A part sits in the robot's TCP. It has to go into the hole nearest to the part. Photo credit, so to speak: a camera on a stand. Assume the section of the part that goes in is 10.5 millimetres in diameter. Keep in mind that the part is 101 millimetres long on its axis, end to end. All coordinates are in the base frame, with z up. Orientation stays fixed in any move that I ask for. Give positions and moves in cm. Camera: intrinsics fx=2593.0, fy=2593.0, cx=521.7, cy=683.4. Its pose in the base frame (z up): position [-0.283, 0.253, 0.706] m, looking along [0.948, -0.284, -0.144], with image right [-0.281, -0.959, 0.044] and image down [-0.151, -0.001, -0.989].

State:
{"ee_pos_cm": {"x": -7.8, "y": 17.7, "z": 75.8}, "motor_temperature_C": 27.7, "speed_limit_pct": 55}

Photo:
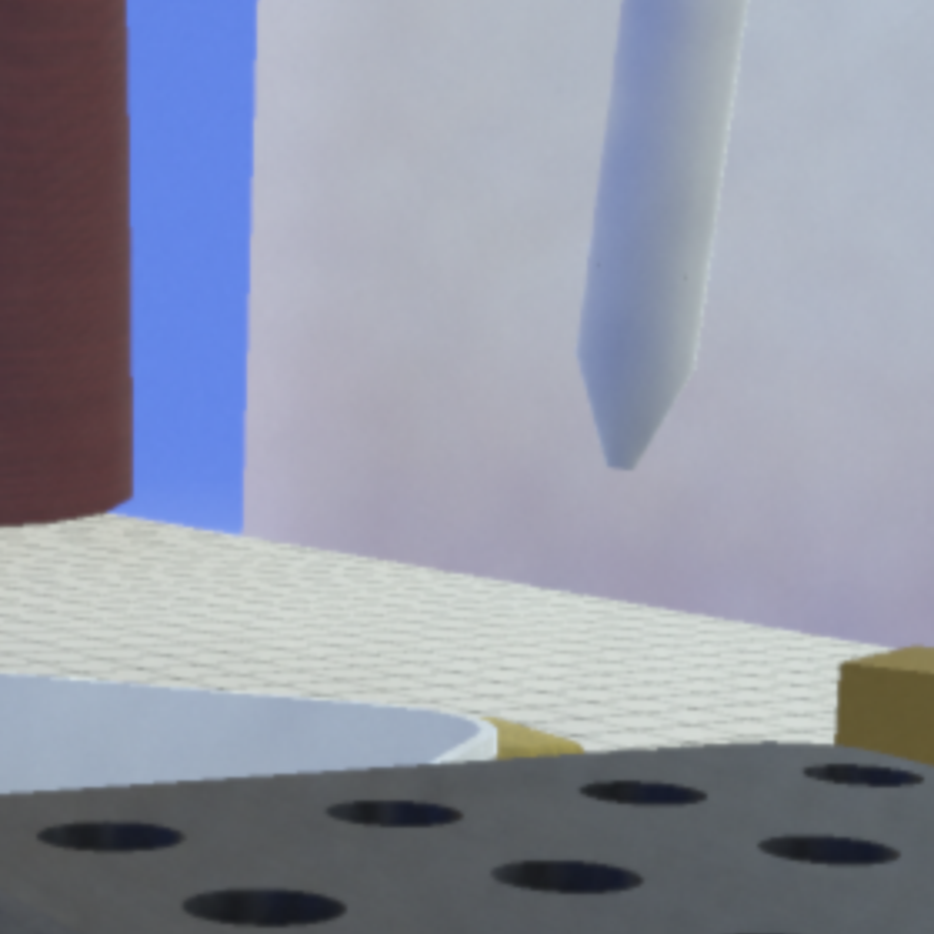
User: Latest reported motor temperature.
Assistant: 27.7 C
